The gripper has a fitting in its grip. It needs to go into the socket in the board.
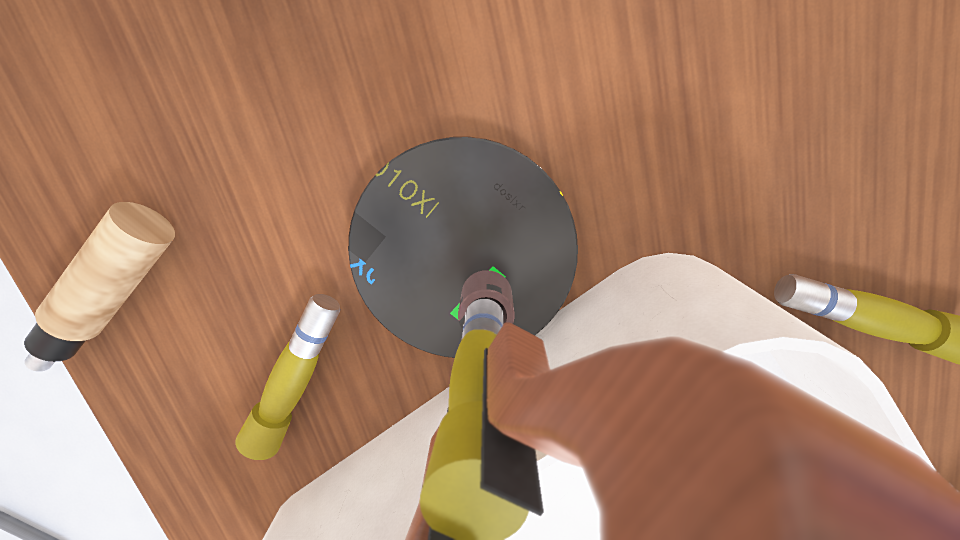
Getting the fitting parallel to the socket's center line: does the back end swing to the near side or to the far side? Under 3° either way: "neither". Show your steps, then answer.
If it were straight, the fitting would be seen about 24° from end-on
It's seen about 24° from end-on
Its back end leans 24 - 24 = 0°
So: neither
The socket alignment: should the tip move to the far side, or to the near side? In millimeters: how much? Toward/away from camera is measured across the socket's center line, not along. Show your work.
Tip at (484, 314), socket at (486, 316)
Gap along the axis ≈ 3.7 mm
Pushed straight in, it lands at (484, 308)
Its miss has a component of 7.5 px to the near side
Scale that way ≈ 3.38 px/mm
Offset = 7.5 / 3.38 = 2.2 mm
So: Far side, 2.2 mm
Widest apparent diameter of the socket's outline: 41 px
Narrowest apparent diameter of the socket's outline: 38 px
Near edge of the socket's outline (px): (486, 297)
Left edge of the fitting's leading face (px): (467, 313)
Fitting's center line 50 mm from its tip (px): (477, 445)
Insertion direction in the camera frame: [0.02, -0.31, 0.95]
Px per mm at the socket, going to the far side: 3.4
